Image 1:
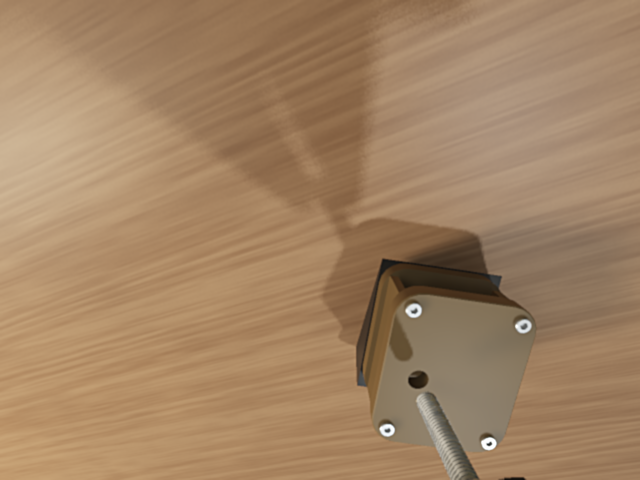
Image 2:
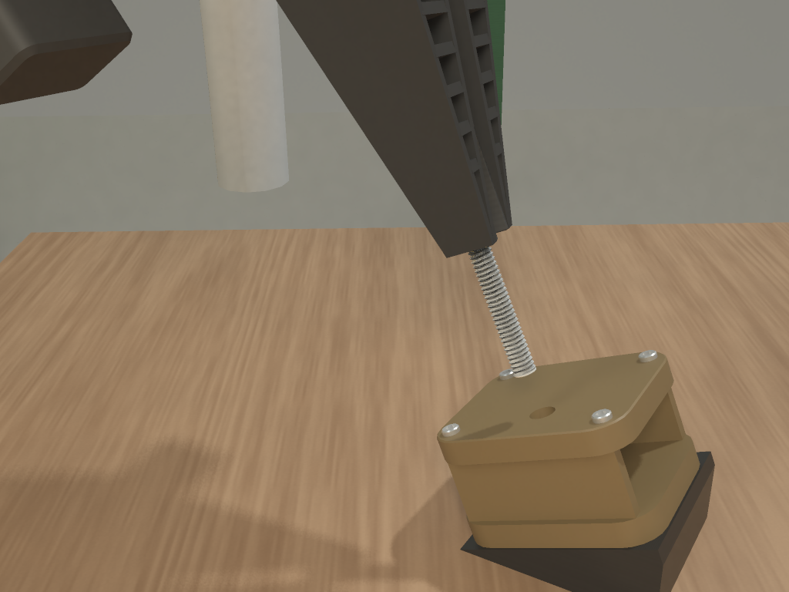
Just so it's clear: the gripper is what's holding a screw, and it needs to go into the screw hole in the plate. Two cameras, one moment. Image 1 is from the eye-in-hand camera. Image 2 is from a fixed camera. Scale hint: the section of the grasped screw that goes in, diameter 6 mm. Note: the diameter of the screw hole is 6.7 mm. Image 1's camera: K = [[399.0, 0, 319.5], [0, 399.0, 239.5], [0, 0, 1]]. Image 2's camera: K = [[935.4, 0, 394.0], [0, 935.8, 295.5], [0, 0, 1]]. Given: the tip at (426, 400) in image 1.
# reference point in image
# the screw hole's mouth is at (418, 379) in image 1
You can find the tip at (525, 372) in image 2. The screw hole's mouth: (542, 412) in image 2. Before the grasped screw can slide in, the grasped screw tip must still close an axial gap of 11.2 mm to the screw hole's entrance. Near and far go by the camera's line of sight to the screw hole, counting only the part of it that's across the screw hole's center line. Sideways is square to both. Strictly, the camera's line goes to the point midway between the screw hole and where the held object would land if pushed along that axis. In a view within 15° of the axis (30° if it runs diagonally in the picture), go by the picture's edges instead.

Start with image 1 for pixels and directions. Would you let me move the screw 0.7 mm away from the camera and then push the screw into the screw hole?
Not yet. Swing the screw's rear end 2.5° left, pivoting on its tip. Then make that move, and push it straight in.
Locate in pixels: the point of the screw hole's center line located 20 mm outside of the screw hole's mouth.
(435, 422)
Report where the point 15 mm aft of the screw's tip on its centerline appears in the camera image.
(443, 434)
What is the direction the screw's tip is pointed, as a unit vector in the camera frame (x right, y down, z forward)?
[-0.03, -0.20, 0.98]
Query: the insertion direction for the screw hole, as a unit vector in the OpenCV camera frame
[0.00, -0.24, 0.97]
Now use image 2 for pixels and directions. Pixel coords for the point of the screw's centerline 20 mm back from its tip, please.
(497, 298)
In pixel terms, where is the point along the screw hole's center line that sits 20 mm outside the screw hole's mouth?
(517, 339)
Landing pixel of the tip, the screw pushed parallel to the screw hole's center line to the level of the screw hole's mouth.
(539, 413)
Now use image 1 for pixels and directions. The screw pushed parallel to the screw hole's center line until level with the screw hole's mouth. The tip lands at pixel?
(417, 378)
